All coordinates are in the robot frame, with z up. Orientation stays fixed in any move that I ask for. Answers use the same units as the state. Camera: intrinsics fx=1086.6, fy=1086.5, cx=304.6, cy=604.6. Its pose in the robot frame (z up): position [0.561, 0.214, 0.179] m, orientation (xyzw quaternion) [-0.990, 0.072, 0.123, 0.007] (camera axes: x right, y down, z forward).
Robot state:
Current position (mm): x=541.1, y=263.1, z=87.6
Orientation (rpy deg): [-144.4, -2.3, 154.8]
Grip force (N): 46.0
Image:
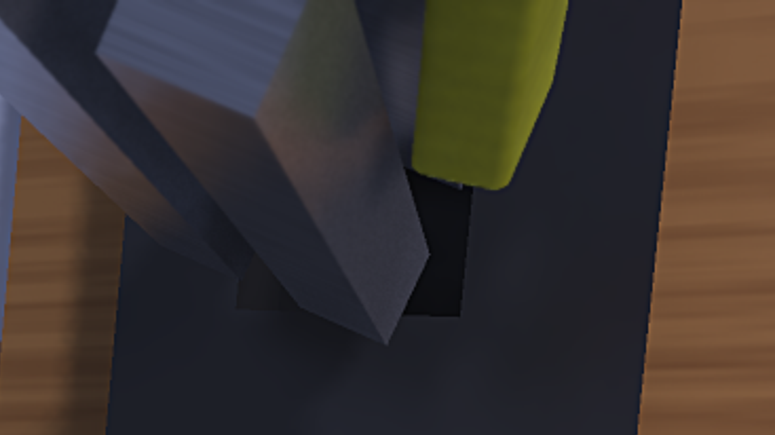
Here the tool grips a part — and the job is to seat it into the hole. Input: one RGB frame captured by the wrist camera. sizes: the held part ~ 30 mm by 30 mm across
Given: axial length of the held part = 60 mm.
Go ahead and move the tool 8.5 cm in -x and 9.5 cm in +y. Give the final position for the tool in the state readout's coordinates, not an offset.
x=456.1, y=358.1, z=87.6
